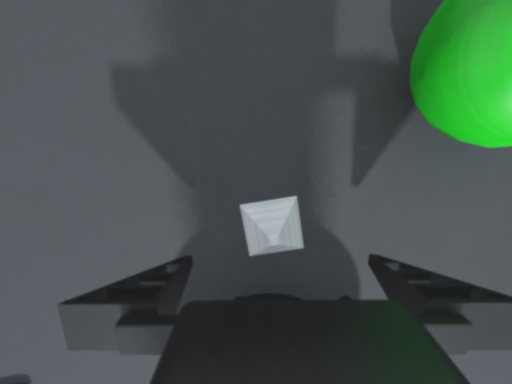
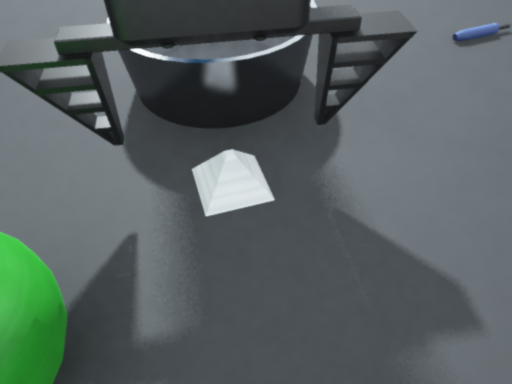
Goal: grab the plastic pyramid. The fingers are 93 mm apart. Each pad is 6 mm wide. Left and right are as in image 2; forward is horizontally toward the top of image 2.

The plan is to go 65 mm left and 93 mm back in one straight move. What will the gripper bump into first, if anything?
The ball
